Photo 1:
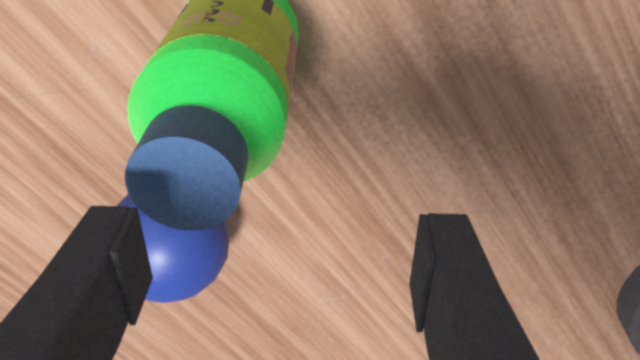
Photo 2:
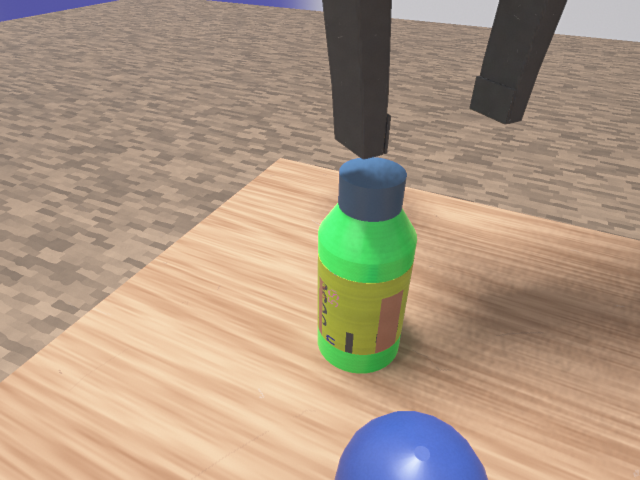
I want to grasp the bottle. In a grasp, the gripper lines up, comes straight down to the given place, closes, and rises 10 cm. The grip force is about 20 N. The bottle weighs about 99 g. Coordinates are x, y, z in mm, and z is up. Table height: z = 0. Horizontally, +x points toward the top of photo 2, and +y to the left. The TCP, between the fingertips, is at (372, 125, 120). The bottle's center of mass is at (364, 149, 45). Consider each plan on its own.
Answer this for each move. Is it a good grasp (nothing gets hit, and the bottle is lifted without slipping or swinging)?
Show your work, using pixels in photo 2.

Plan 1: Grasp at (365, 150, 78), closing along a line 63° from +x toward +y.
Open fingertips: (306, 206) and (429, 241)
Their height above the table: 78 mm
Way in: clear.
The fingers overlap it by 27 mm from their tips.
Width at the pads: 38 mm
Once gripped, the pads press on it about 30° from head-on.
Weight: about 99 g
Center of mass: (363, 278), 1 mm horizontally from the middle of where it's gripped
The pads can hold that.
Answer: Yes

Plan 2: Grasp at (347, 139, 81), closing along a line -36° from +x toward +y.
Open fingertips: (357, 280) and (427, 211)
Their height above the table: 81 mm
Way in: clear.
The fingers overlap it by 23 mm from their tips.
They meet a corner or a slope.
That's too steep for friction to hold.
Answer: No

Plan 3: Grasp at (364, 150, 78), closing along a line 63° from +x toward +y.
Open fingertips: (307, 206) and (431, 241)
Their height above the table: 78 mm
Way in: clear.
The fingers overlap it by 26 mm from their tips.
Width at the pads: 37 mm
Once gripped, the pads press on it about 30° from head-on.
Weight: about 99 g
Center of mass: (363, 278), 0 mm horizontally from the middle of where it's gripped
The pads can hold that.
Answer: Yes
